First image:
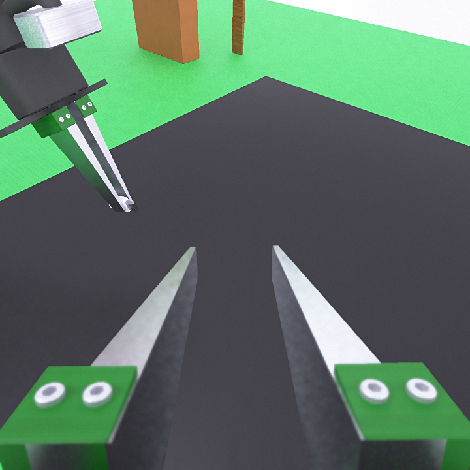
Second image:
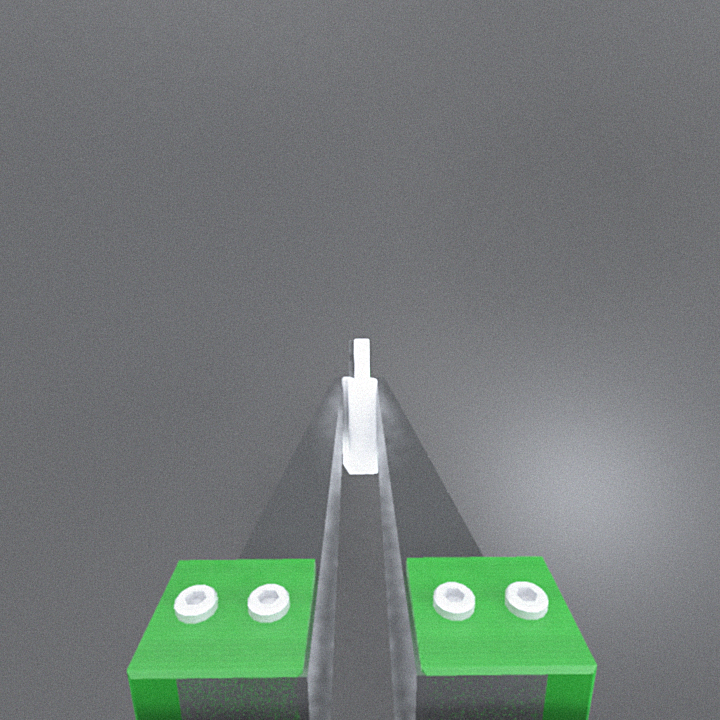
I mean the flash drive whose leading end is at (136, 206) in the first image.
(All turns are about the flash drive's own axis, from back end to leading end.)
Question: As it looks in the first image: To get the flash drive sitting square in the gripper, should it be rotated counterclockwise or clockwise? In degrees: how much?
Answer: Clockwise, 9.4°

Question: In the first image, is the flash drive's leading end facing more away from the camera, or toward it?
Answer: Toward

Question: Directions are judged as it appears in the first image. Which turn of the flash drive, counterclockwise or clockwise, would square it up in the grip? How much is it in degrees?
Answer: Clockwise, 9.4°
